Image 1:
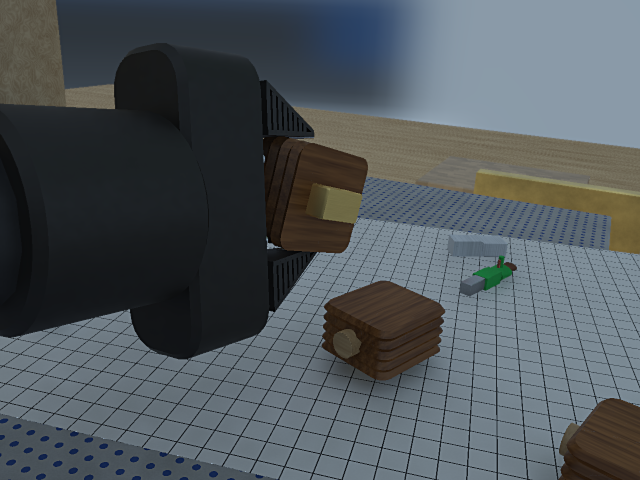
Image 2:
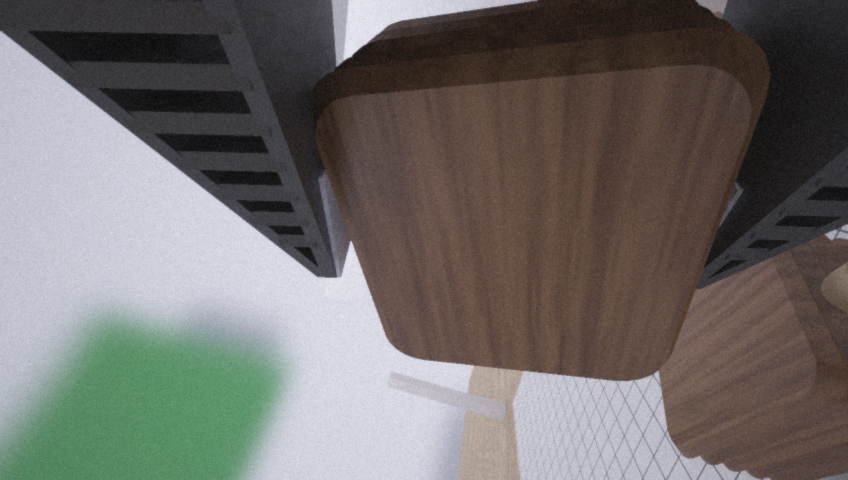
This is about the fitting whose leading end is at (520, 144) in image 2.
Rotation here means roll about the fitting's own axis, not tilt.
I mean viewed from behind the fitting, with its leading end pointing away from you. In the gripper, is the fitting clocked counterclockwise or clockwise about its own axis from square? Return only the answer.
Counterclockwise

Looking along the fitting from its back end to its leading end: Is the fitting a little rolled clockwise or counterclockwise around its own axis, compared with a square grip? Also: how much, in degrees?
Counterclockwise, 11°
